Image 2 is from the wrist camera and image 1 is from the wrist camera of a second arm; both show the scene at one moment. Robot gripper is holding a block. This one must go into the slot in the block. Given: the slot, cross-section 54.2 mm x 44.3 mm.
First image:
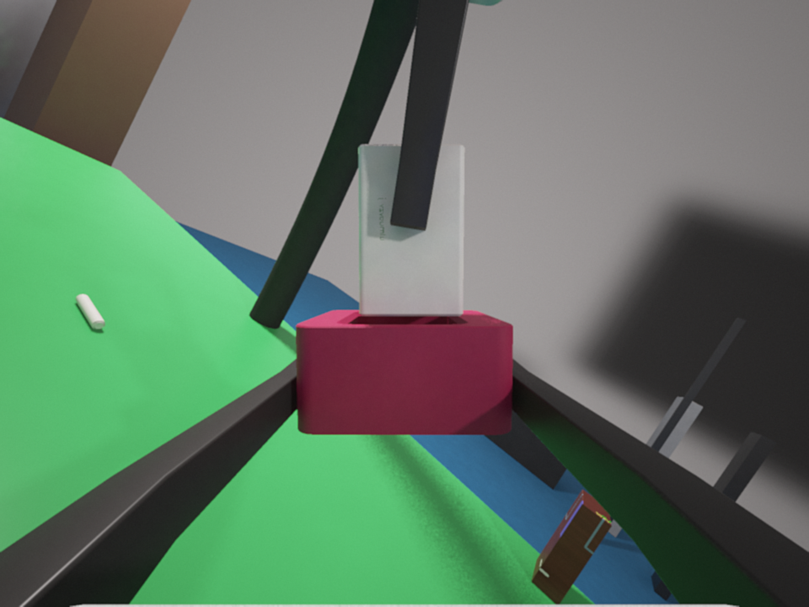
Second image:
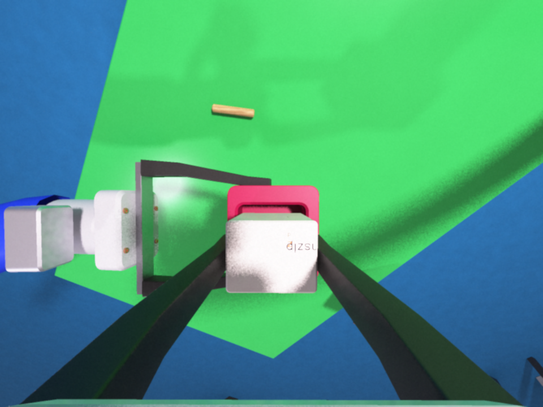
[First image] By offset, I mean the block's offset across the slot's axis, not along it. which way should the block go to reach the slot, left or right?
left
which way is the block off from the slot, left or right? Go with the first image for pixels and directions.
right
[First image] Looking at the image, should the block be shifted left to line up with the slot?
Yes
